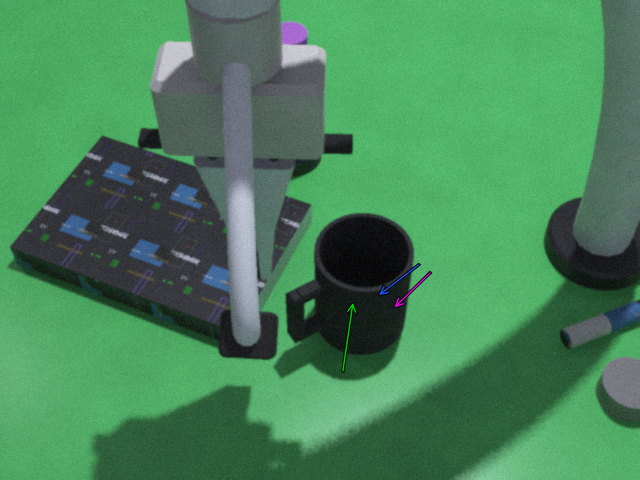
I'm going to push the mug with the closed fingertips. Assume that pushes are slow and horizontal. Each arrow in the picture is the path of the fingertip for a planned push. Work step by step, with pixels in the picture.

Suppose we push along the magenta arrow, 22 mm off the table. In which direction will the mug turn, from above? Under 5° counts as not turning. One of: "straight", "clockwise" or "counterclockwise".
Center of mass: [354, 292]
Path: [430, 272] to [395, 306]
Looking along the push, its line passes 26 mm left of the center of mass.
Pushing on the left turns it clockwise.
Answer: clockwise
